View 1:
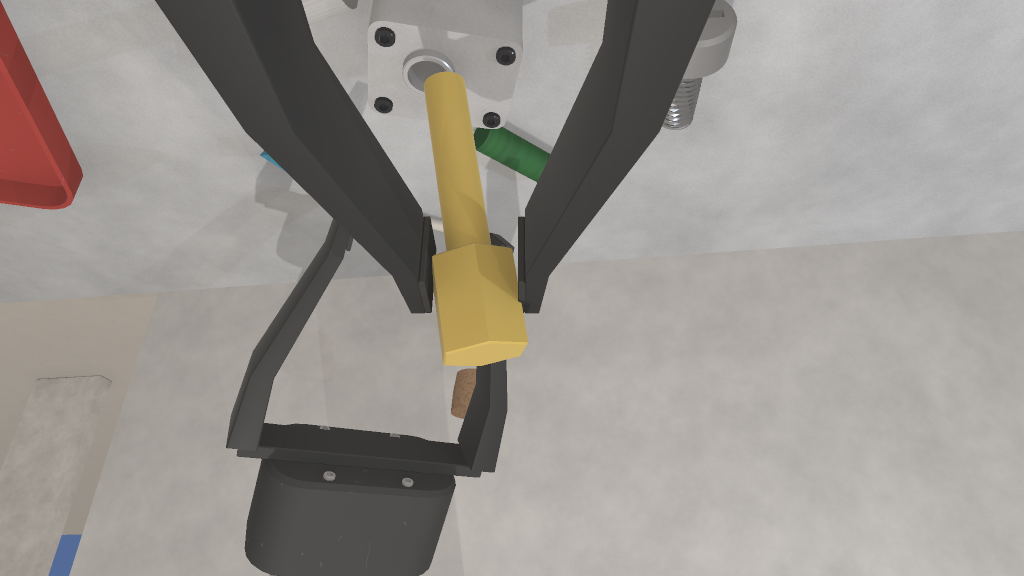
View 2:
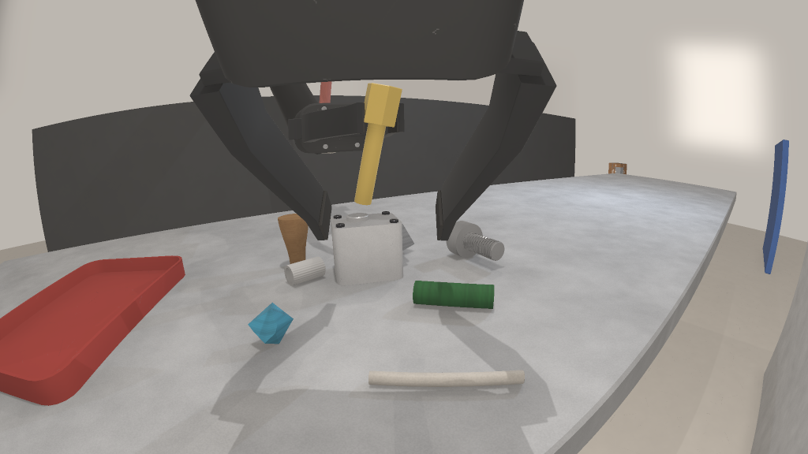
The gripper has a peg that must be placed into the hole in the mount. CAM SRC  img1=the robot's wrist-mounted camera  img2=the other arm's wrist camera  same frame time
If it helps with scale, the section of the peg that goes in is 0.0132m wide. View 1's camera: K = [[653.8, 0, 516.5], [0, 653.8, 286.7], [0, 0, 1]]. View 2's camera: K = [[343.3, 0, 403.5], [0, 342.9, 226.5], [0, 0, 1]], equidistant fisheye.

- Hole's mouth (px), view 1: [428, 77]
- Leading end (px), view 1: [444, 85]
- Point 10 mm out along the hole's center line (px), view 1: [426, 98]
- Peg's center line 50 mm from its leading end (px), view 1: [465, 225]
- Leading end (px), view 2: [362, 202]
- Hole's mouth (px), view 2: [357, 215]
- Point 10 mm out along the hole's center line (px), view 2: [356, 202]
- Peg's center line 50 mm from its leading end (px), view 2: [374, 138]
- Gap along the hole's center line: 8.6 mm
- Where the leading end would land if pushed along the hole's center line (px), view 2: [363, 213]
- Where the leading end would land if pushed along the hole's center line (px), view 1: [445, 66]
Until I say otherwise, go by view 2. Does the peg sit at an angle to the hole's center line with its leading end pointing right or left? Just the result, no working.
Left
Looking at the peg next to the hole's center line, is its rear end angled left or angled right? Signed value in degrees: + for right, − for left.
12.1
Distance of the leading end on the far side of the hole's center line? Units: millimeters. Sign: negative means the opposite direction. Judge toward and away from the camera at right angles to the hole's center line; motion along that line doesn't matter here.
6.3
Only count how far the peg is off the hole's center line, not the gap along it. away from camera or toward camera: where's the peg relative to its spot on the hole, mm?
away from camera, 6.3 mm
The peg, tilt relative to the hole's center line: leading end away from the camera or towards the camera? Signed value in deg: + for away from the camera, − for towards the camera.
7.5
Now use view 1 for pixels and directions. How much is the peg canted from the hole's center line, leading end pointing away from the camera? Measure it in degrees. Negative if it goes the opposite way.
-9.1
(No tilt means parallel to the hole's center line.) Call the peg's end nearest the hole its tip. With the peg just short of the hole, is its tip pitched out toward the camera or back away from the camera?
Out toward the camera
